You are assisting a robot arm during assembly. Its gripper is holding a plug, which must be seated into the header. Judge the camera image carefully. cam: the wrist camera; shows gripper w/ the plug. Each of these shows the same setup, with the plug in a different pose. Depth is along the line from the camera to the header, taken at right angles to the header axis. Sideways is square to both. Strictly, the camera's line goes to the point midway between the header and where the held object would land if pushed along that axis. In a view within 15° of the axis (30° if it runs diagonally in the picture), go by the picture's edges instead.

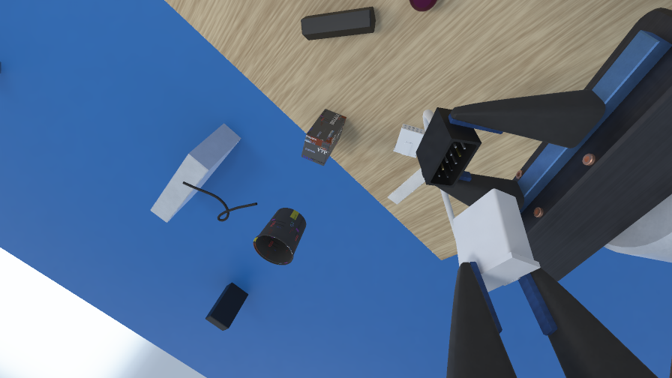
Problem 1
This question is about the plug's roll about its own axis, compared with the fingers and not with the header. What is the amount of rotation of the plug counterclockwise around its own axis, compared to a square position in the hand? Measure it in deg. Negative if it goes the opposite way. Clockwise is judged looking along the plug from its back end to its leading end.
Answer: -22

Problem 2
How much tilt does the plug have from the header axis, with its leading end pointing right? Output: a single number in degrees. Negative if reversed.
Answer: 10

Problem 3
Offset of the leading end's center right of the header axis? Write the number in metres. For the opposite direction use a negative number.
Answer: 0.0038
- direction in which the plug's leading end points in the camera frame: [0.11, -0.76, 0.64]
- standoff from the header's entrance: 0.0229 m

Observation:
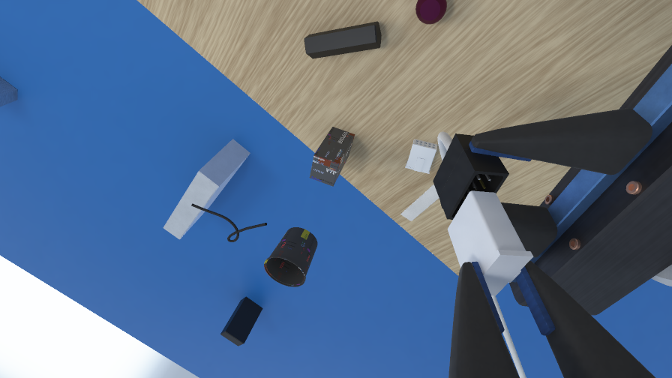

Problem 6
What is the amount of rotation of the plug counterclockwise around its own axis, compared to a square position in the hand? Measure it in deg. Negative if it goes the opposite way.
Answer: -8

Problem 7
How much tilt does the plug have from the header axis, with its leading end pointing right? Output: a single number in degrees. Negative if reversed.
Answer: 1

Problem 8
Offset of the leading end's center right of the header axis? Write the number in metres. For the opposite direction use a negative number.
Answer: -0.0043
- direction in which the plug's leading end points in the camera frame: [-0.03, -0.71, 0.71]
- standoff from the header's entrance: 0.0012 m

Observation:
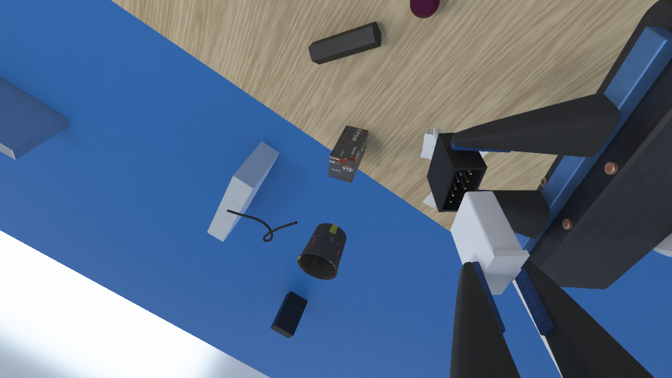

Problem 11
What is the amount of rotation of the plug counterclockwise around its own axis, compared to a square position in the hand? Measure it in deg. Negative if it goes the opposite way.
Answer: 0

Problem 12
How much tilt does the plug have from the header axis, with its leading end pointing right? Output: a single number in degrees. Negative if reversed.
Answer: 0

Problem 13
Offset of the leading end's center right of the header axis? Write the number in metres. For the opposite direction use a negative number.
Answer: 0.0000
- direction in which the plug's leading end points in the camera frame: [-0.04, -0.71, 0.70]
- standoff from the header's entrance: 0.0118 m

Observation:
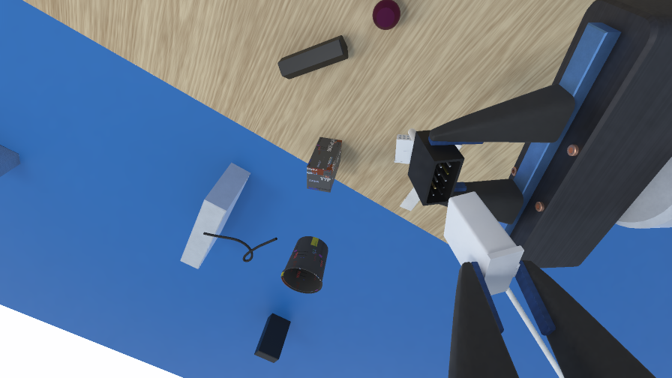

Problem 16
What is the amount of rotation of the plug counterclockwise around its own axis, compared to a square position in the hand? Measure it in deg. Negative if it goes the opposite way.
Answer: 8

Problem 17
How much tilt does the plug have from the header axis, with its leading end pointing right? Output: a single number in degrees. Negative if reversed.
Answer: -3

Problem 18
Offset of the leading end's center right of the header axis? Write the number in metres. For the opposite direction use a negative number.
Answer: -0.0010
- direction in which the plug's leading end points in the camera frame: [-0.21, -0.66, 0.72]
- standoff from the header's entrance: 0.0209 m

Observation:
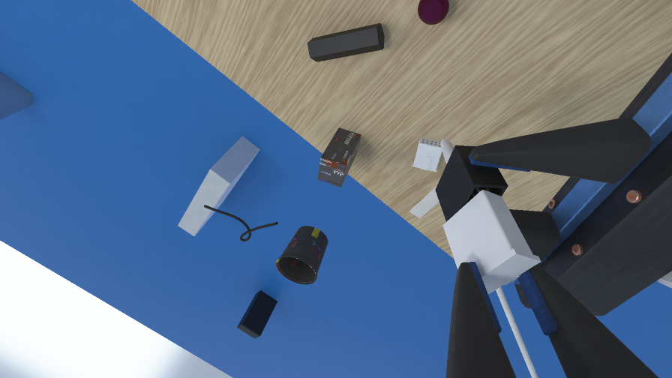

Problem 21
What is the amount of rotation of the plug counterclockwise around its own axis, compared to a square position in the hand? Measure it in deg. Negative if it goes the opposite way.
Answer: -26

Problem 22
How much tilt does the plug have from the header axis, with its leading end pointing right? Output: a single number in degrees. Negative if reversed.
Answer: 0

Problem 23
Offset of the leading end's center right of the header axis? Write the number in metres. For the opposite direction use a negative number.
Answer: -0.0023
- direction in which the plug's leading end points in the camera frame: [-0.04, -0.71, 0.70]
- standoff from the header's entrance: 0.0002 m

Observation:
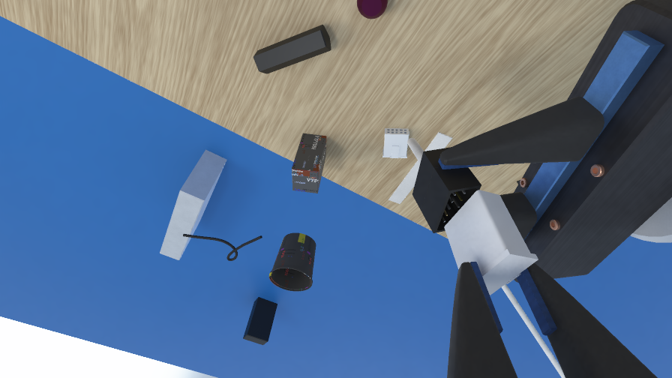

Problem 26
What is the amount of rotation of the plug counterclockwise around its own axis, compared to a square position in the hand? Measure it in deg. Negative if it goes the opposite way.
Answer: -19

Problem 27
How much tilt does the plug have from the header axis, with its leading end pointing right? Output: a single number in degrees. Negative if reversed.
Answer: 9

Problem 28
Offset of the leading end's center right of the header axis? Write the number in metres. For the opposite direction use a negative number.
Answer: 0.0046
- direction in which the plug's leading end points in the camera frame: [-0.04, -0.71, 0.70]
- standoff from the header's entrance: 0.0026 m

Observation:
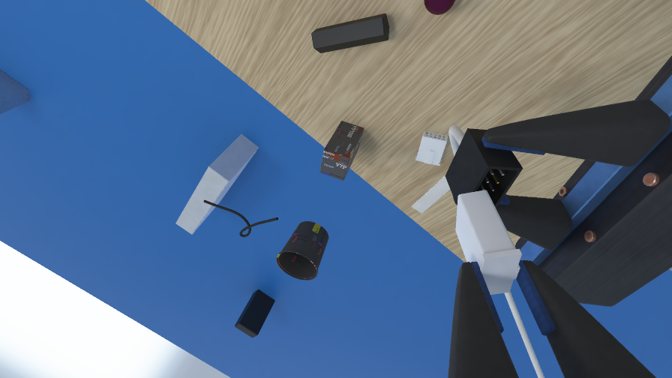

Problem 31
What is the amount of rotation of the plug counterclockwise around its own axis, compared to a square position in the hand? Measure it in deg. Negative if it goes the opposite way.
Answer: 13

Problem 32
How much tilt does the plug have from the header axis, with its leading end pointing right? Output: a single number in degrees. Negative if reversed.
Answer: 0

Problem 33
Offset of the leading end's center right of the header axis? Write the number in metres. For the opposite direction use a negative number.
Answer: -0.0096
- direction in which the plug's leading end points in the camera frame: [-0.04, -0.71, 0.70]
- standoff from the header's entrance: 0.0027 m

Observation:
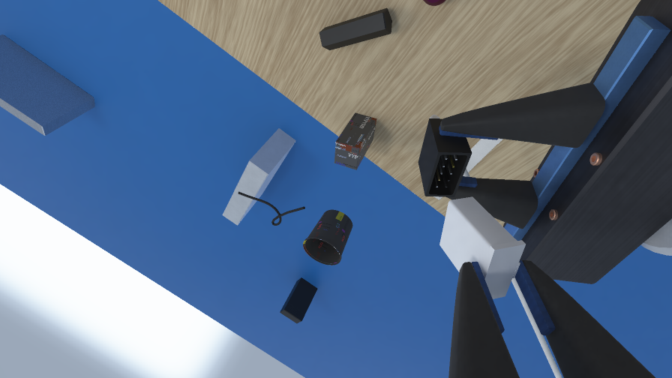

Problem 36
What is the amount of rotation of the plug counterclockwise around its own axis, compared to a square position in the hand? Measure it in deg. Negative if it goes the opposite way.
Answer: 1

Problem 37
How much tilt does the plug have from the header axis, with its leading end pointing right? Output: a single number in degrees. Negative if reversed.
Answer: -19

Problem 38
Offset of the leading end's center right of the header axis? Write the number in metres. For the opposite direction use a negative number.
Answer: -0.0015
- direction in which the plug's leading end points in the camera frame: [-0.22, -0.53, 0.82]
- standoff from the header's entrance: 0.0198 m
